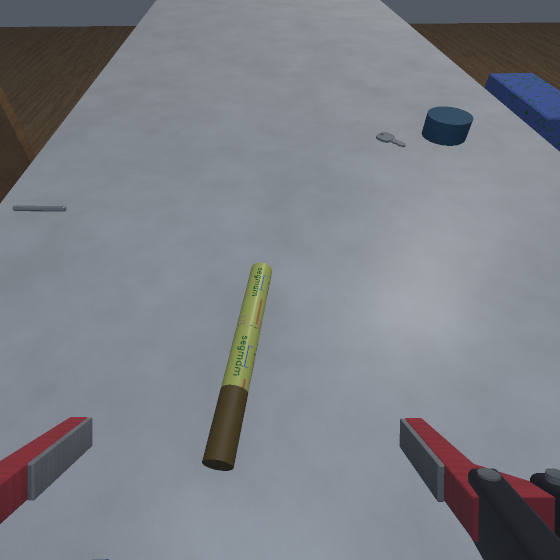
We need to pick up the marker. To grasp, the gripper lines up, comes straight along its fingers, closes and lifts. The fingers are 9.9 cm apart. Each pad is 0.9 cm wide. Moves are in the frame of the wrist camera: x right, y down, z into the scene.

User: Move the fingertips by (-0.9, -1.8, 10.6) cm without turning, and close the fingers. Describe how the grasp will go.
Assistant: The fingers miss it, and close on air.
